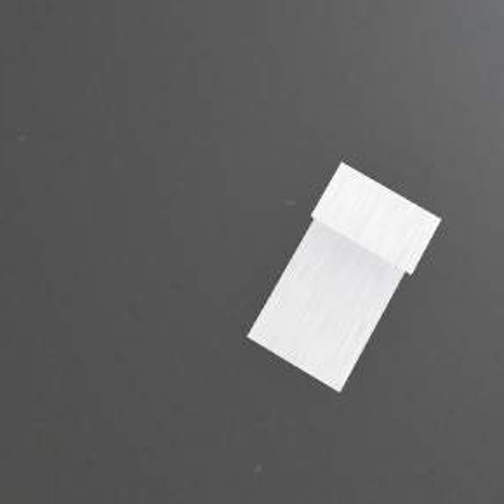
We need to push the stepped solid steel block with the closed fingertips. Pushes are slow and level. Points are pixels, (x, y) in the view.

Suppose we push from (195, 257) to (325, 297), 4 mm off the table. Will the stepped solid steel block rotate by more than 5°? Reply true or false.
true
